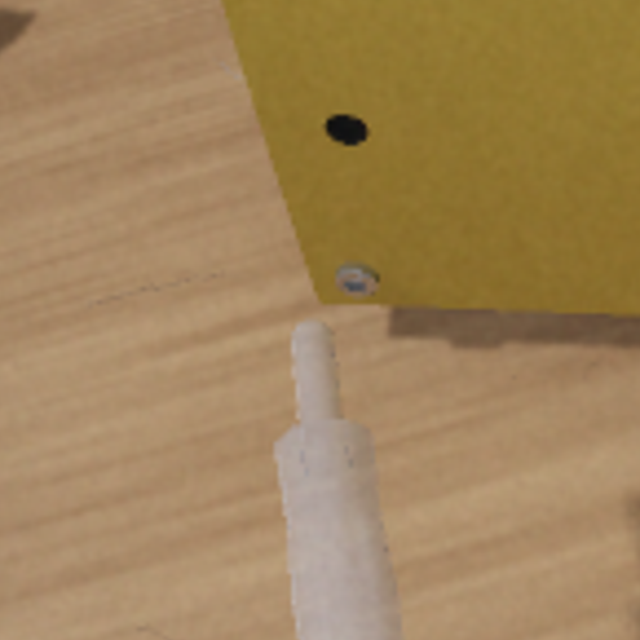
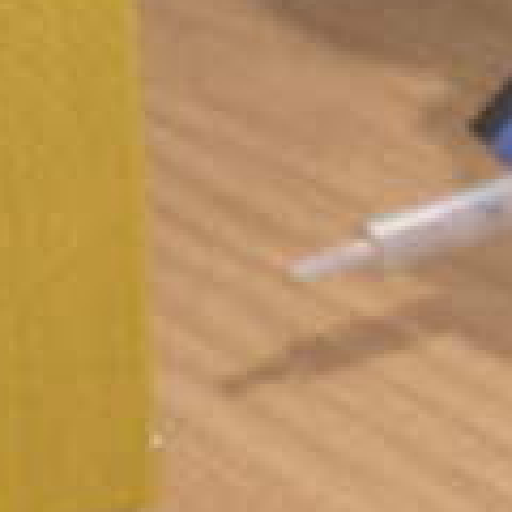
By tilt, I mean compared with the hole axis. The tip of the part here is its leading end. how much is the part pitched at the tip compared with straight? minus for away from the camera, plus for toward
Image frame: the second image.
+14.1°
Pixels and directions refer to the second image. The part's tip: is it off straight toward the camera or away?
Toward, by 14.1°.
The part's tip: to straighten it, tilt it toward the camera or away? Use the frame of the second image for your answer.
Away, by 14.1°.
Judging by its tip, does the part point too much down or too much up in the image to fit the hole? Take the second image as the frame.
down
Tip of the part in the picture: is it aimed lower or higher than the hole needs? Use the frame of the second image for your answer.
lower
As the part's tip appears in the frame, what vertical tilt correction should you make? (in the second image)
Tip tilted up
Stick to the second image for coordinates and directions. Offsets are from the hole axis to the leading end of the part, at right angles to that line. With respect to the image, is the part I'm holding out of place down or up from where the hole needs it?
down
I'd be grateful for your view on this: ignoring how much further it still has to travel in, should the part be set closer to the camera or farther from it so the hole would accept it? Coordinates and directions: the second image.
closer
